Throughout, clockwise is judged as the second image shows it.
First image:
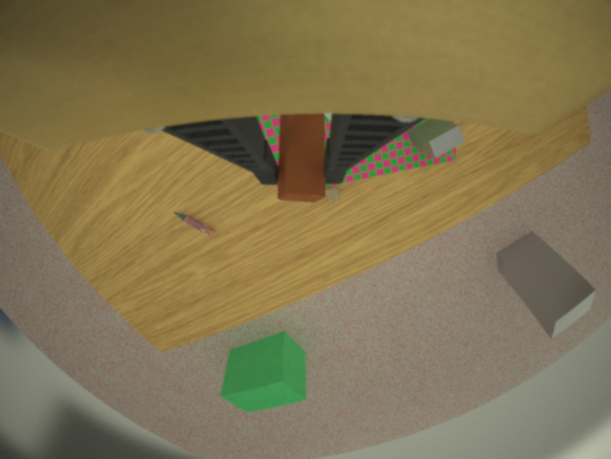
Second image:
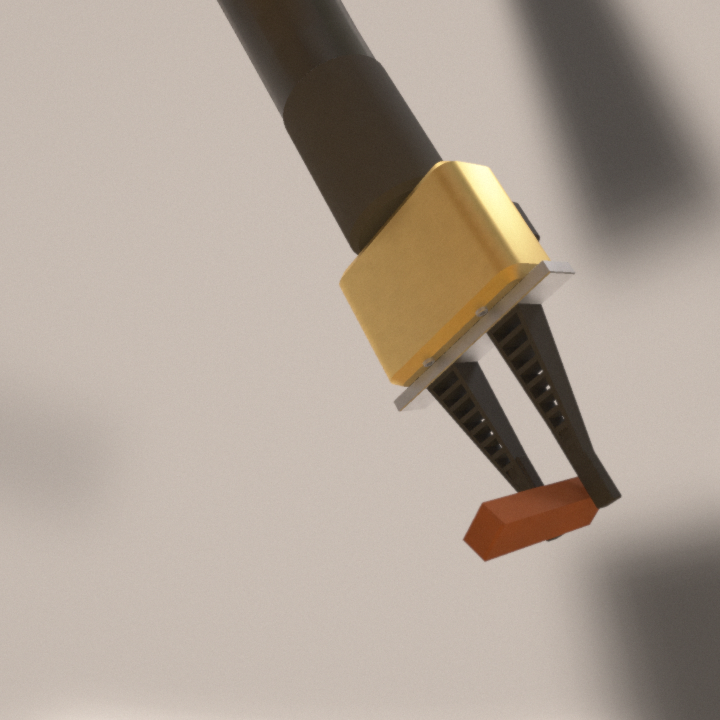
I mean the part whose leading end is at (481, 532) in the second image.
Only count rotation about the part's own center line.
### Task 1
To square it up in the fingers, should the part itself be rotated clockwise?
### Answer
yes
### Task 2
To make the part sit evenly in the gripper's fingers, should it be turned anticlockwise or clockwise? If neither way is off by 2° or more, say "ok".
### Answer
clockwise
